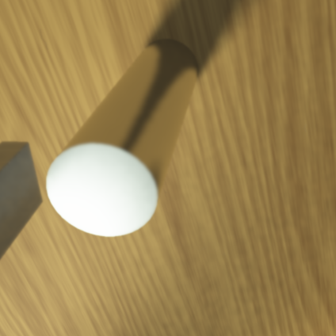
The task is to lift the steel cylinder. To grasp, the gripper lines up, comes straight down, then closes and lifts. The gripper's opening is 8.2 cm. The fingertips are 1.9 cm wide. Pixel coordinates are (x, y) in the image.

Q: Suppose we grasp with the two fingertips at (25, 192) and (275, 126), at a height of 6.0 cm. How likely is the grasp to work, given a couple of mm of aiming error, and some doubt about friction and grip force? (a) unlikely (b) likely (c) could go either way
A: b
